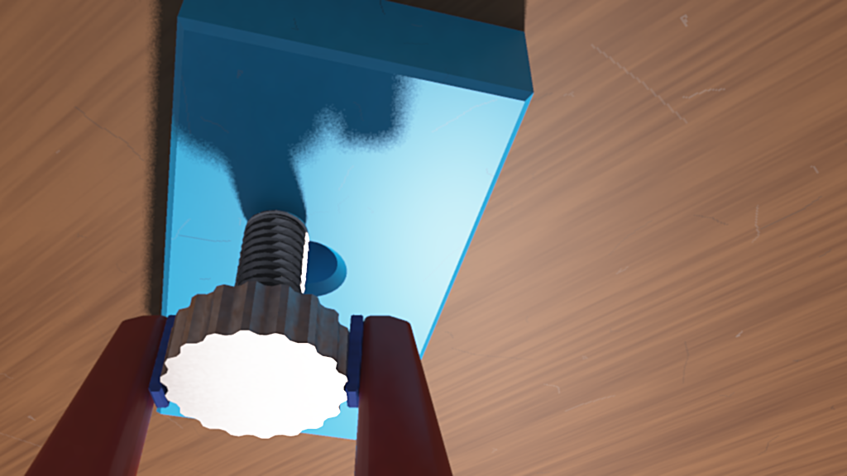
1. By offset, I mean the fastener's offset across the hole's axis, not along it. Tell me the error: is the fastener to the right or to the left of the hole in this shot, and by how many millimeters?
To the left, 6.2 millimeters
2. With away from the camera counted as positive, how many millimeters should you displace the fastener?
11.7 mm
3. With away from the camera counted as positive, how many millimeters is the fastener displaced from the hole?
-11.7 mm
